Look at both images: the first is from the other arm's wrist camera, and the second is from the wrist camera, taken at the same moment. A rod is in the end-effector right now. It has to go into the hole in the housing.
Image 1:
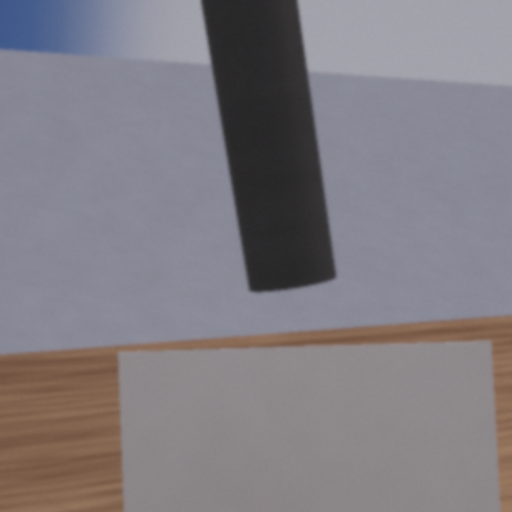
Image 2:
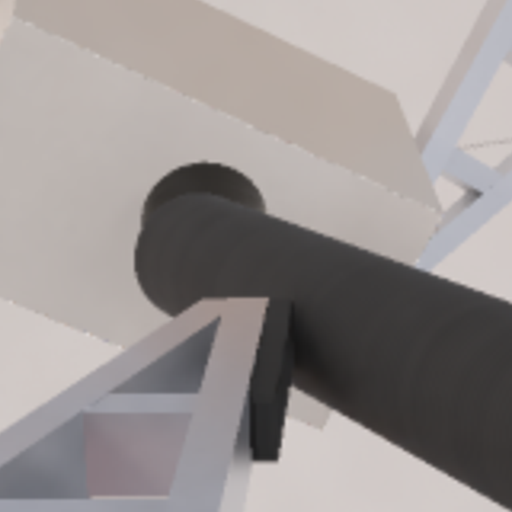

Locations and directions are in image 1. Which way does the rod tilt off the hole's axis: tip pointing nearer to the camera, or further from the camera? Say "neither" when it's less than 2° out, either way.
Further
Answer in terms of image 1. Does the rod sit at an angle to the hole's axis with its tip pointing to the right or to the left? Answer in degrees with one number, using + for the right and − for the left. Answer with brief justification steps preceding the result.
Tip at (292, 283)
20 mm back along its center line: (266, 112)
If it were straight, that would be at (285, 123)
The difference has a component of 18.5 px to the left
At about 8.35 px/mm, that's 18.5 / 8.35 = 2.2 mm
Its rear end leans asin(2.2 / 20) = 6° that way, so its tip points to the right
Answer: 6
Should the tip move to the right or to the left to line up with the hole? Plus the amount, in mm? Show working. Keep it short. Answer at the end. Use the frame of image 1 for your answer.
Tip at (292, 283), hole at (286, 361)
Gap along the axis ≈ 9.6 mm
Pushed straight in, it lands at (296, 361)
Its miss has a component of 10.1 px to the right
Scale that way ≈ 8.21 px/mm
Offset = 10.1 / 8.21 = 1.2 mm
Answer: 1.2 mm left
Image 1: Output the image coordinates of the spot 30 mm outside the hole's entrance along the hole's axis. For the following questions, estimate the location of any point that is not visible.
(275, 120)
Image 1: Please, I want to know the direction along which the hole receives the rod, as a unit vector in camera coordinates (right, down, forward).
[0.04, 1.00, -0.04]
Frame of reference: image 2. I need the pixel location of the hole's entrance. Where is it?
(204, 221)
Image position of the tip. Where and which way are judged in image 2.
(196, 256)
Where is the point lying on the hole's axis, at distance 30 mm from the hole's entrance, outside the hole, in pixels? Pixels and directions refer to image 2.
(220, 370)
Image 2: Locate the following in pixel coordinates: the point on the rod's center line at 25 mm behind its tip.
(300, 304)
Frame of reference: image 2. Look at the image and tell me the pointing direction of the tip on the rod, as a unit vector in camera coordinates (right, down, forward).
[-0.43, -0.11, 0.90]
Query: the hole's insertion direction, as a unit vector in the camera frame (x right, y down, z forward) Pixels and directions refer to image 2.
[-0.16, -0.36, 0.92]
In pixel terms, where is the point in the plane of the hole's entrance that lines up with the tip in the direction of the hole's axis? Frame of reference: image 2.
(192, 214)
